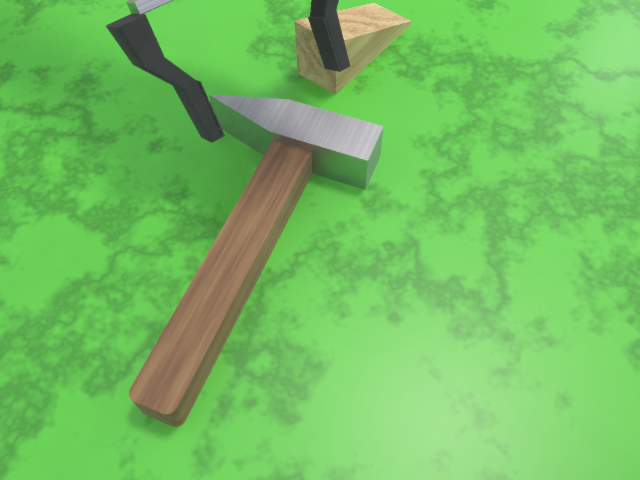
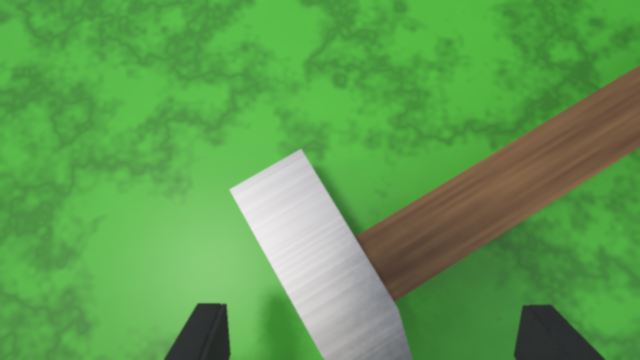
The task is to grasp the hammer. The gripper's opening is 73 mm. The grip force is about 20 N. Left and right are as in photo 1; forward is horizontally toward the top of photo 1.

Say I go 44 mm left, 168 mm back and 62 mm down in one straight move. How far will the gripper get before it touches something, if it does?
About 31 mm
